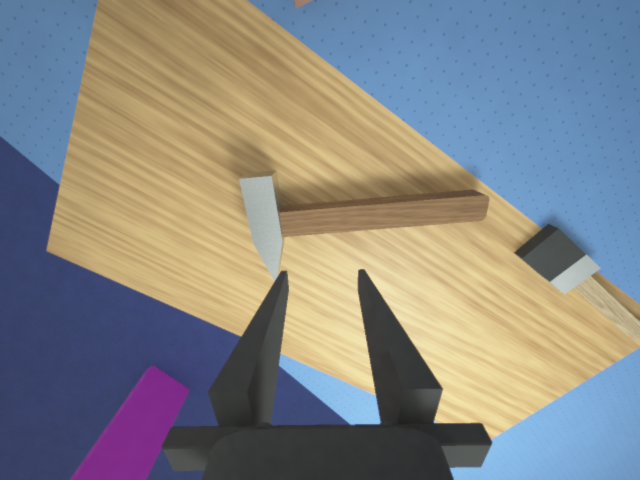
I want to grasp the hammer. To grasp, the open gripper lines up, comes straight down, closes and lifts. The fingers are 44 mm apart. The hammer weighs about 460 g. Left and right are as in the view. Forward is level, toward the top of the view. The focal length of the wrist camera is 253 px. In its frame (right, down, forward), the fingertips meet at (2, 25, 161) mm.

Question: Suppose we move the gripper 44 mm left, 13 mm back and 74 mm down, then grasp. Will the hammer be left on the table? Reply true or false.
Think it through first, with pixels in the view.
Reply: Open fingertips: (250, 246) and (297, 245)
Their height above the table: 18 mm
Way in: clear.
The fingers overlap it by 8 mm from their tips.
Width at the pads: 26 mm
Once gripped, the pads press on it head-on.
Weight: about 460 g
Center of mass: (279, 219), 25 mm horizontally from the middle of where it's gripped
The pads can hold that.
Answer: false

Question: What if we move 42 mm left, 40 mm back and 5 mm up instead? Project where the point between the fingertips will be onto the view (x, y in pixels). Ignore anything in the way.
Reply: (261, 332)

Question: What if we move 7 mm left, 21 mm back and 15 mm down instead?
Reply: (312, 291)
